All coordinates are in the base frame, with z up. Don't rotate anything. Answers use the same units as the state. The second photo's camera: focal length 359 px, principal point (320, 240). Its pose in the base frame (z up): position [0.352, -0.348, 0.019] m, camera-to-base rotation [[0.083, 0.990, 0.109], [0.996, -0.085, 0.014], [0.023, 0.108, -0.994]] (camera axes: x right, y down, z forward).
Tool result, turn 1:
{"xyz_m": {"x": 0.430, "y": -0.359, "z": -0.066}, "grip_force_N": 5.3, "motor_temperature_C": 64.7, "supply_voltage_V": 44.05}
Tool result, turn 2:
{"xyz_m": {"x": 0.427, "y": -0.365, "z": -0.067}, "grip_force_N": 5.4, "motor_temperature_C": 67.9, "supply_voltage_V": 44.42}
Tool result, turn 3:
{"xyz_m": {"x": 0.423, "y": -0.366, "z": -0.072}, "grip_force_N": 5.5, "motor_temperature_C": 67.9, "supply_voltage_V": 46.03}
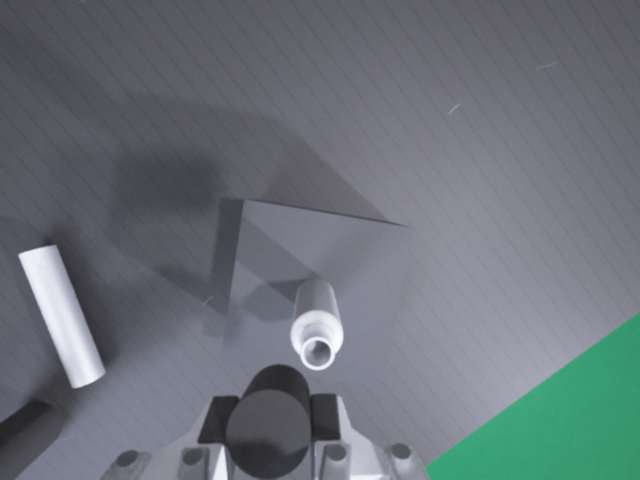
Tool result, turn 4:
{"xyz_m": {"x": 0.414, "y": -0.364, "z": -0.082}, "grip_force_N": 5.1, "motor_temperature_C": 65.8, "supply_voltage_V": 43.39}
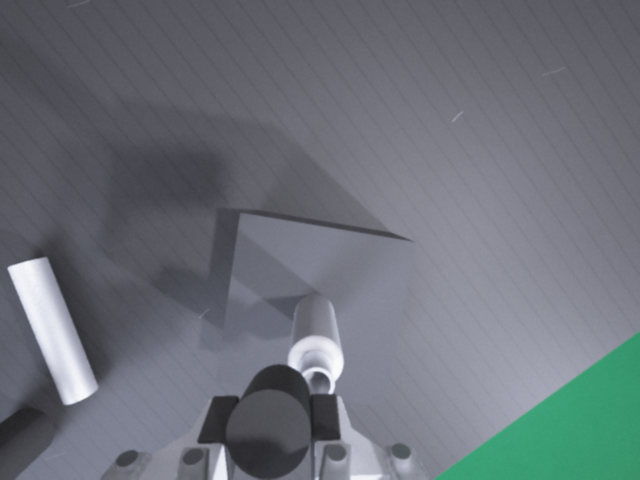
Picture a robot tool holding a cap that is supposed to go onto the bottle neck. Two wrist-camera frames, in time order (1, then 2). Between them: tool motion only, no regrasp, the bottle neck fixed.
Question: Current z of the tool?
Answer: -0.082
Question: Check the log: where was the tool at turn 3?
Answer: {"x": 0.423, "y": -0.366, "z": -0.072}
